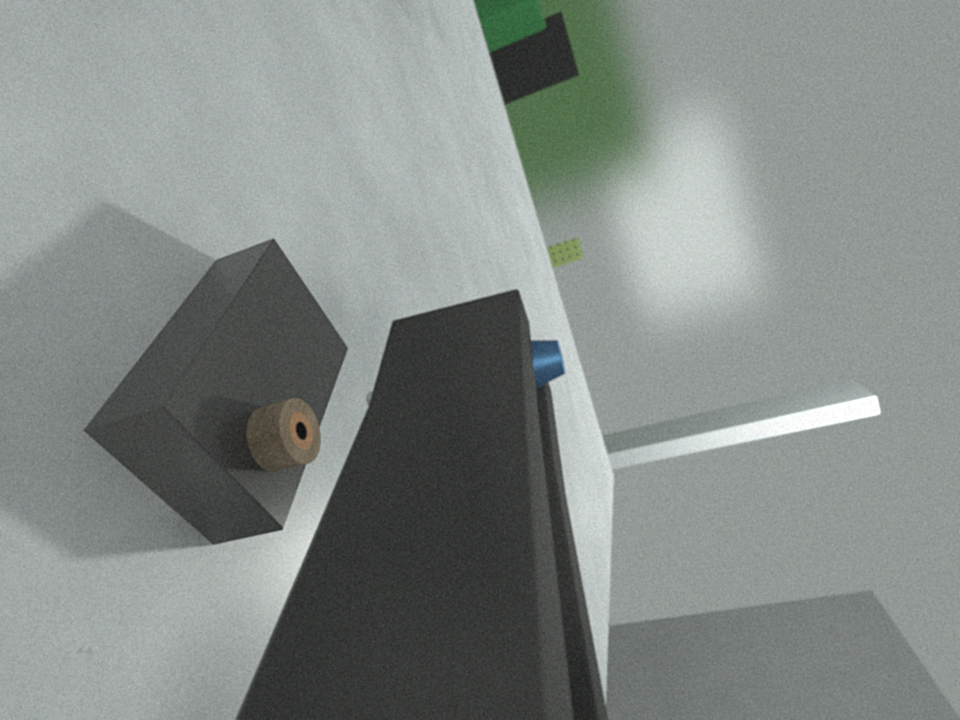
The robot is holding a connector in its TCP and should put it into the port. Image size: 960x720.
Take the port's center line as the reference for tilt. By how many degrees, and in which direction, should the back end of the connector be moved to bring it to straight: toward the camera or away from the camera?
5°, toward the camera
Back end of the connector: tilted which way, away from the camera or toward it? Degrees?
Away from the camera, 5°
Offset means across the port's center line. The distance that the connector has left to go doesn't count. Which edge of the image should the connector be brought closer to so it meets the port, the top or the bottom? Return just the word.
bottom
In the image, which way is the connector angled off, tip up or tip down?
Tip up
